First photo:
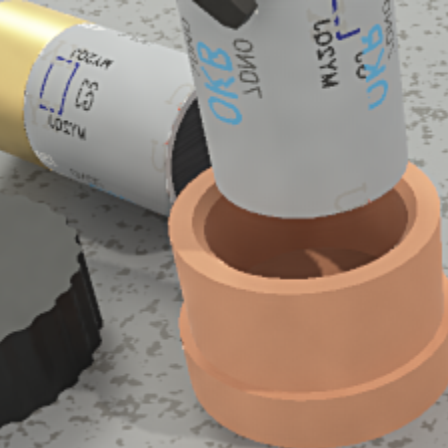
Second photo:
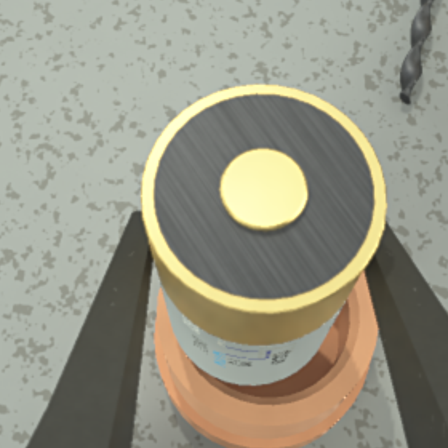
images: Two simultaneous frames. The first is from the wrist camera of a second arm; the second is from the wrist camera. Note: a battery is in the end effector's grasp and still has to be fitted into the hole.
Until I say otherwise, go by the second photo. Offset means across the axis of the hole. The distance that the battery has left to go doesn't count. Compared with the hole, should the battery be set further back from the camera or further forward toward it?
Further back

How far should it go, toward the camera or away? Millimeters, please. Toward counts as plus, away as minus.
-1 mm

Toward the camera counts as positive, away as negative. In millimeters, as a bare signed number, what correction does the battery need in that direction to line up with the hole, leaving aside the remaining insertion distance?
-1

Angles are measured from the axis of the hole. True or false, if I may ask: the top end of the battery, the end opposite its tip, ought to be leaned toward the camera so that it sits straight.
False

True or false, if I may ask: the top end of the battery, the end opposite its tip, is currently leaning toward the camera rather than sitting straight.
True

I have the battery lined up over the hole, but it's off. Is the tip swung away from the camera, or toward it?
Away from the camera.

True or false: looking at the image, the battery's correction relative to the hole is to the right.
True

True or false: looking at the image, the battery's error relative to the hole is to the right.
False
